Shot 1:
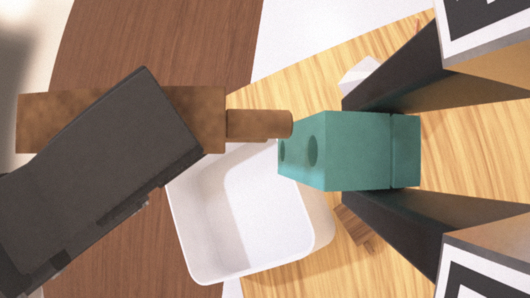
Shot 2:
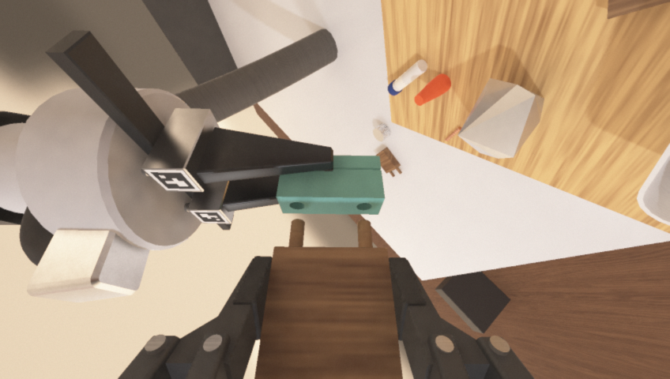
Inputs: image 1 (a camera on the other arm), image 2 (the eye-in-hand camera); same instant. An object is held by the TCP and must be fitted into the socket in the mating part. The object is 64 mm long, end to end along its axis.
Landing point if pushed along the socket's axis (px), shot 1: (294, 129)
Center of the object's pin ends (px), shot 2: (331, 221)
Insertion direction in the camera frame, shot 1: [0.99, 0.00, 0.15]
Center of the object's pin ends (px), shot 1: (276, 129)
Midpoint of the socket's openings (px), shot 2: (330, 206)
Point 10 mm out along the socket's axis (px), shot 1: (260, 151)
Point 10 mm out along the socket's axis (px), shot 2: (330, 225)
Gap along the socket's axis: 5.2 mm

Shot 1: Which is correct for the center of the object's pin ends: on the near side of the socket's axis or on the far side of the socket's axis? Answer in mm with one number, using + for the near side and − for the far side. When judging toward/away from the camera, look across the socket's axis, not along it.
-0.5
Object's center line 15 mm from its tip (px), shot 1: (223, 128)
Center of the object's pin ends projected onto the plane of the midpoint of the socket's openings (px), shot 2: (331, 212)
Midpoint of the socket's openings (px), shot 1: (294, 151)

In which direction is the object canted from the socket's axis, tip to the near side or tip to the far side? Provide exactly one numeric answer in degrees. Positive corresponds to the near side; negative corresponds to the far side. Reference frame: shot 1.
0
